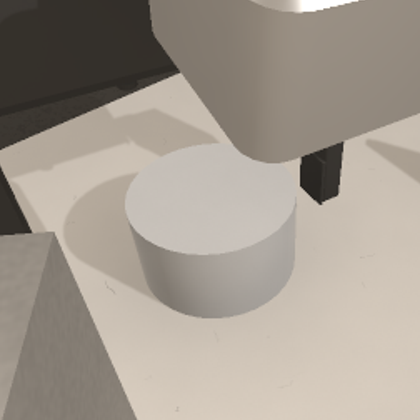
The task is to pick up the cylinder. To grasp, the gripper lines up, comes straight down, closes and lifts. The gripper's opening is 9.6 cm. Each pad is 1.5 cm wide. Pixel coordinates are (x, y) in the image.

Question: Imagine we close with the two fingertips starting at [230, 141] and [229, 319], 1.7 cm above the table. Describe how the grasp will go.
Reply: It's held firmly, and lifts cleanly.
